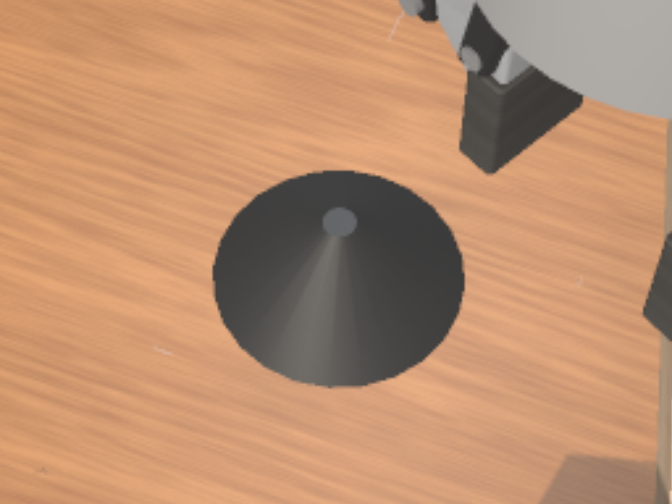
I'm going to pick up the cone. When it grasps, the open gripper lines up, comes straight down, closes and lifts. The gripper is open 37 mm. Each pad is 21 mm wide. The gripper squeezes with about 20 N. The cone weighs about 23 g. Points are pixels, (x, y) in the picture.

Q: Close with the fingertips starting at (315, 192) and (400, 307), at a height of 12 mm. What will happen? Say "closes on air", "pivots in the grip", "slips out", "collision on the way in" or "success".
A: slips out
